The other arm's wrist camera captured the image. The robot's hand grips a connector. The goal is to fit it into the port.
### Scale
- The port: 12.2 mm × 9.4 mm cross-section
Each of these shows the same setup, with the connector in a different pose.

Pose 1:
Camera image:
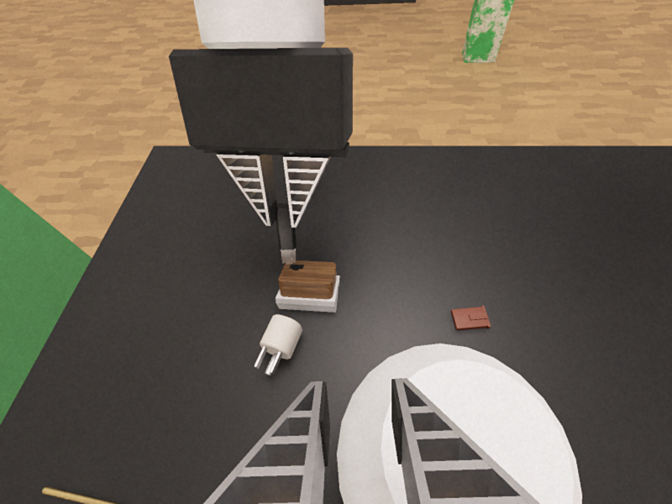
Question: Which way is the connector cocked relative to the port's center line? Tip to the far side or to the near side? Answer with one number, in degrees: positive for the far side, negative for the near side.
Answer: 2
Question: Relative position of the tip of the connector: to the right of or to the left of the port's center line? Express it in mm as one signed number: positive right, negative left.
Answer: -6
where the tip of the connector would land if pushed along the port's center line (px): [289, 265]

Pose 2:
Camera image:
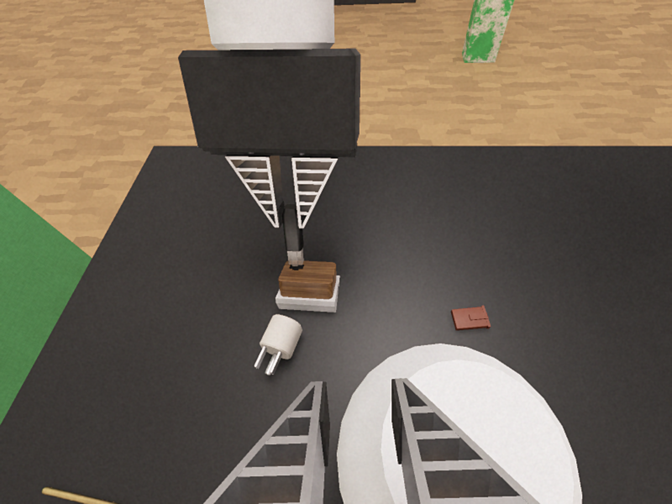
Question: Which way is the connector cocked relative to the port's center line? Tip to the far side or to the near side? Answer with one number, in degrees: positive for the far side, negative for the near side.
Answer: 0
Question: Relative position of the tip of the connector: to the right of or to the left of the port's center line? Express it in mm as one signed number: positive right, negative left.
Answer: 0
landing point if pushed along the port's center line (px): [296, 266]

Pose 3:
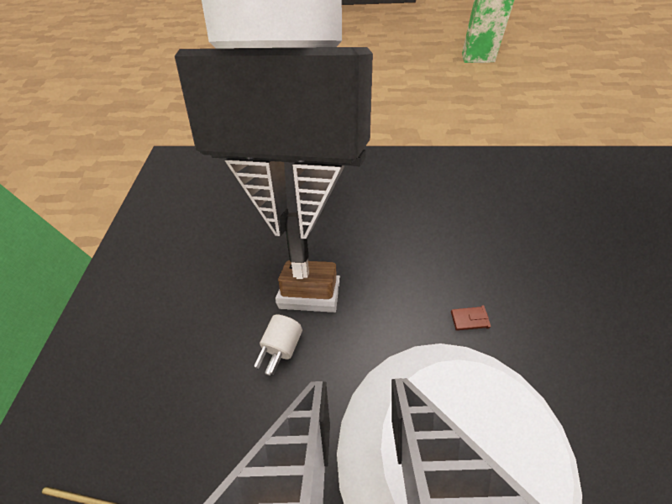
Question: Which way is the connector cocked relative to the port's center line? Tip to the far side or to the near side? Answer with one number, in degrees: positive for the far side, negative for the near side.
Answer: -5
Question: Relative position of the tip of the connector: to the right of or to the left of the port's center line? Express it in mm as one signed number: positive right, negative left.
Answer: 3
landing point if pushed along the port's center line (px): [301, 280]

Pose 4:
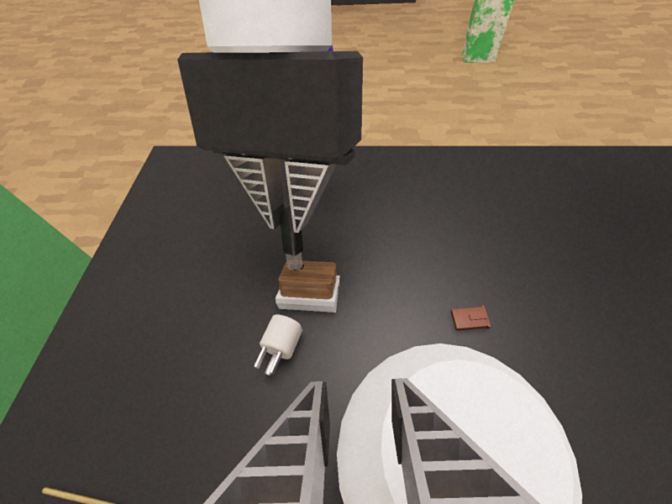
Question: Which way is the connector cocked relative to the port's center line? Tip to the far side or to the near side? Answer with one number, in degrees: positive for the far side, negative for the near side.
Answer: -2
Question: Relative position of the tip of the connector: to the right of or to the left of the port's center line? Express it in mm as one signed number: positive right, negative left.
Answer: -2
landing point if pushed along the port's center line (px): [295, 269]

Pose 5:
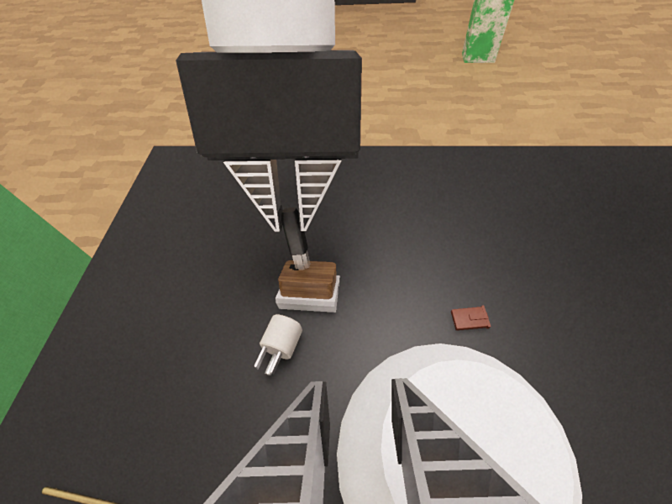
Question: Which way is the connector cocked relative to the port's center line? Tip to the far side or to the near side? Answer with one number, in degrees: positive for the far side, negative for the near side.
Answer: -3
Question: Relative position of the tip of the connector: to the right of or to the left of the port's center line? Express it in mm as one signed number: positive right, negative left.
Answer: 6
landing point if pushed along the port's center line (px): [303, 269]
